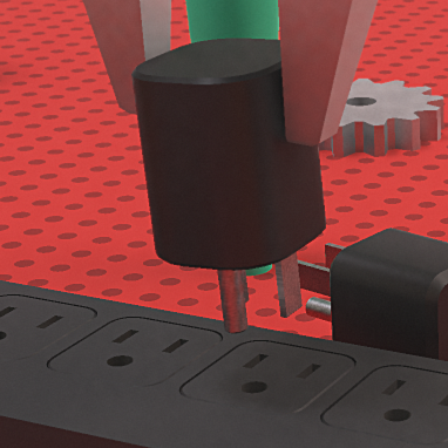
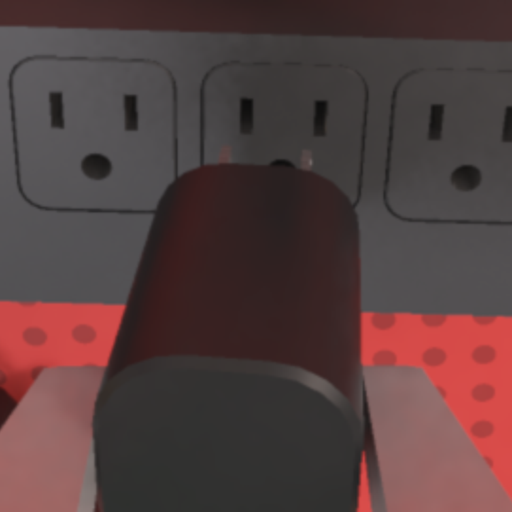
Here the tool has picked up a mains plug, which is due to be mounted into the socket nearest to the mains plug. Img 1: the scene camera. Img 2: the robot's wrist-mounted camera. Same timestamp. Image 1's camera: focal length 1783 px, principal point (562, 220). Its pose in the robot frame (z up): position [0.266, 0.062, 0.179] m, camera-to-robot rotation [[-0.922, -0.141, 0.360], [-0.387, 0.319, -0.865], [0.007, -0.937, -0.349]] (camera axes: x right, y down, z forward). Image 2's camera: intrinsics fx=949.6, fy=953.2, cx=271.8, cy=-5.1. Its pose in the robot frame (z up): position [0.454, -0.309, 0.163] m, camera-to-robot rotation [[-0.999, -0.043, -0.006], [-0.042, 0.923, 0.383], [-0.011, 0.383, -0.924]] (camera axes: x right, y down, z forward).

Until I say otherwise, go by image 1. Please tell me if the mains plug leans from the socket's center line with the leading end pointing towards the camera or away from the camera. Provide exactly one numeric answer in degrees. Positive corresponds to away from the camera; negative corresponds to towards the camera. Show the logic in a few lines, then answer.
If it were straight, the mains plug would be seen about 67° from end-on
It's seen about 69° from end-on
Its back end leans 69 - 67 = 2° away from the camera, so its leading end points towards the camera
=> -2

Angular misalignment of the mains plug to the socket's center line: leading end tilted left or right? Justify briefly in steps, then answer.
Leading end at (251, 319)
50 mm back along its center line: (223, 81)
If it were straight, that would be at (238, 82)
The difference has a component of 14.2 px left
At about 5.24 px/mm, that's 14.2 / 5.24 = 2.7 mm
Its back end leans asin(2.7 / 50) = 3° that way, so its leading end points right
=> right

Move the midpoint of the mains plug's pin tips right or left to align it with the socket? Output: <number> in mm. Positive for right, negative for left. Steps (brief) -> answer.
Leading end at (251, 319), socket at (269, 375)
Gap along the axis ≈ 12.8 mm
Pushed straight in, it lands at (255, 375)
Its miss has a component of 14.0 px left
Scale that way ≈ 4.92 px/mm
Offset = 14.0 / 4.92 = 2.8 mm
=> 2.8
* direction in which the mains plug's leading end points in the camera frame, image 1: [0.05, 0.94, 0.33]
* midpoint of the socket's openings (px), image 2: (282, 143)
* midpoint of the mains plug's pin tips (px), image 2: (265, 190)
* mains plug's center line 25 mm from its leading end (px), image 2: (251, 295)
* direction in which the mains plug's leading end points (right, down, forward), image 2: [0.07, -0.38, 0.92]
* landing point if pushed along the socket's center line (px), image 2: (267, 148)

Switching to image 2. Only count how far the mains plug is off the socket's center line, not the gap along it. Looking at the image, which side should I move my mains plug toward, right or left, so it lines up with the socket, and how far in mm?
Right, 2.6 mm

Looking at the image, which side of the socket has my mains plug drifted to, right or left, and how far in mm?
Left, 2.6 mm
